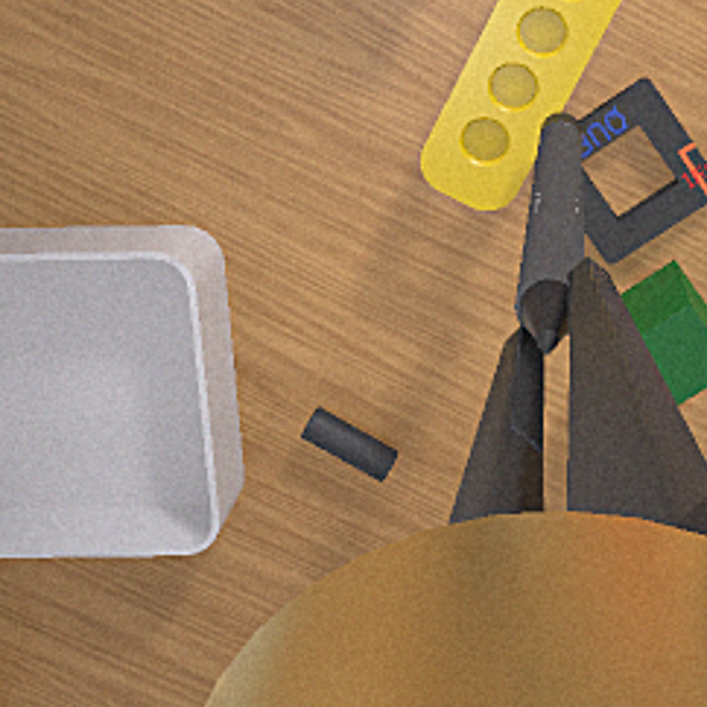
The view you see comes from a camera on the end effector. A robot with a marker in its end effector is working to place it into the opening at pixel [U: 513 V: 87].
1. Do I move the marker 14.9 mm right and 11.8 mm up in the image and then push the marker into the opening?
No. That move goes the wrong way. Swing the marker's back end 2.1° up in the image, pivoting on its leading end. Move the marker 14.9 mm left and 11.8 mm up in the image. Then guide it straight in.
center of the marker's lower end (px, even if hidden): [561, 131]
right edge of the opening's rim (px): [535, 87]
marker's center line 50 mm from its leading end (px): [557, 183]
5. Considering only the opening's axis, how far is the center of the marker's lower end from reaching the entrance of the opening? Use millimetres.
Can't tell exactly when looking along the axis: probably 0 to 14 mm. A side view would help.
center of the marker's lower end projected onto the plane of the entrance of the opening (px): [561, 125]
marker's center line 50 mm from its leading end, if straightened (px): [562, 176]
